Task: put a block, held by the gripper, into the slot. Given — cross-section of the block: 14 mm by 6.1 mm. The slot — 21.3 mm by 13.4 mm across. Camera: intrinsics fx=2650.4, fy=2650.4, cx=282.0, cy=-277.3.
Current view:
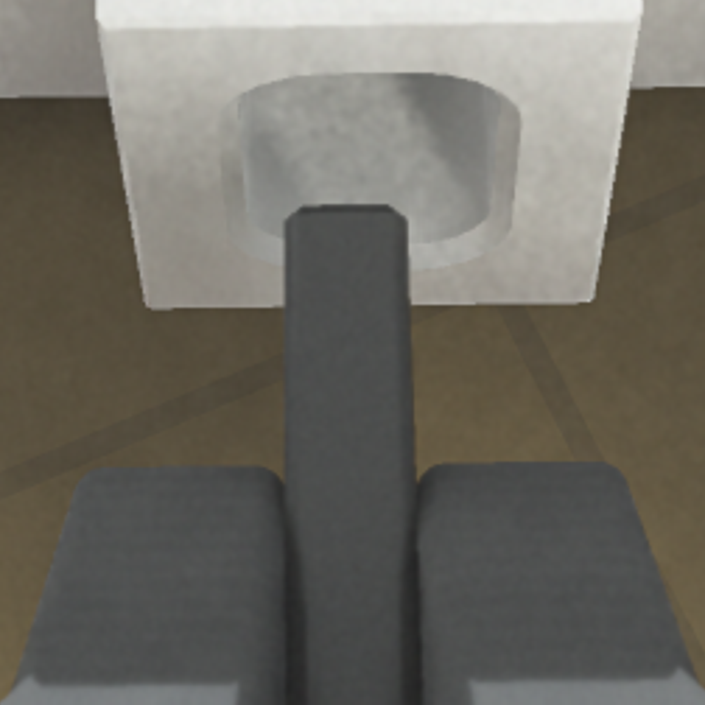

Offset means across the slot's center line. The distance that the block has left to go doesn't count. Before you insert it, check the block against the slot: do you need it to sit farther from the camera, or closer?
Farther
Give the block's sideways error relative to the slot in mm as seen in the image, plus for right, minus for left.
-1.3 mm
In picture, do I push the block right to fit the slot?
Yes
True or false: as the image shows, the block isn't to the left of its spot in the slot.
False
